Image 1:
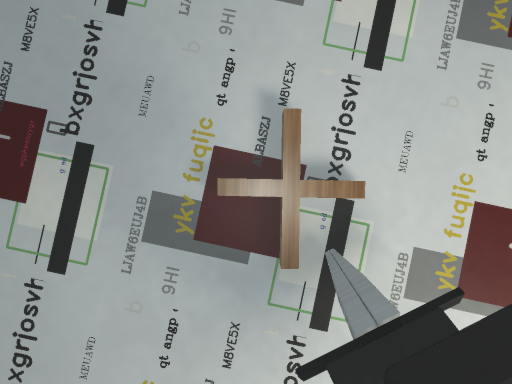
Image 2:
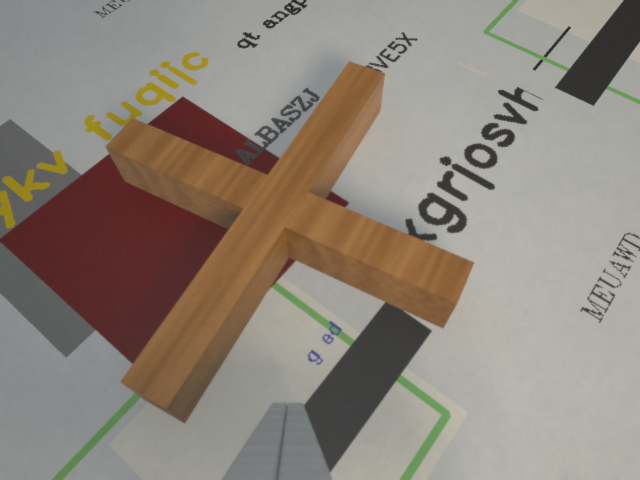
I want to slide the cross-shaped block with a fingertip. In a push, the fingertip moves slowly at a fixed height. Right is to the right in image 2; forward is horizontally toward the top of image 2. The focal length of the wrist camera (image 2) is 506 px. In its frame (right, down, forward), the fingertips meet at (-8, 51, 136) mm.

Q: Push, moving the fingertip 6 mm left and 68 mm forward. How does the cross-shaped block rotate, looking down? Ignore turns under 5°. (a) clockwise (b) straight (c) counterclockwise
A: b
